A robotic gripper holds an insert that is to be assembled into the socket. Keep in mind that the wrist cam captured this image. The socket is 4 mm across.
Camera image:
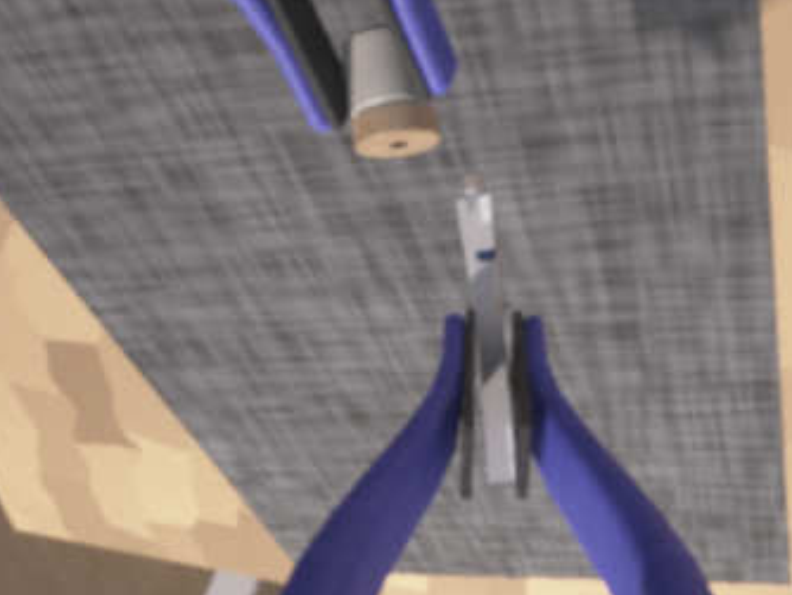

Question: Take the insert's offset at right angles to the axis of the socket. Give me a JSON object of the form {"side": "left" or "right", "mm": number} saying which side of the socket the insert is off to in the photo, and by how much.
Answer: {"side": "right", "mm": 14}
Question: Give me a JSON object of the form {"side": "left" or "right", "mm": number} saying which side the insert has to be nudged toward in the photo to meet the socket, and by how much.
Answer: {"side": "left", "mm": 14}
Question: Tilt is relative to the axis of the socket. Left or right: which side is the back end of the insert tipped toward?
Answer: Left
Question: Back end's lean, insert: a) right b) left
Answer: b
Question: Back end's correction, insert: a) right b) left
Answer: a
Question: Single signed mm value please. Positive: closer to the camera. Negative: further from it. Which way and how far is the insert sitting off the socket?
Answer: -3
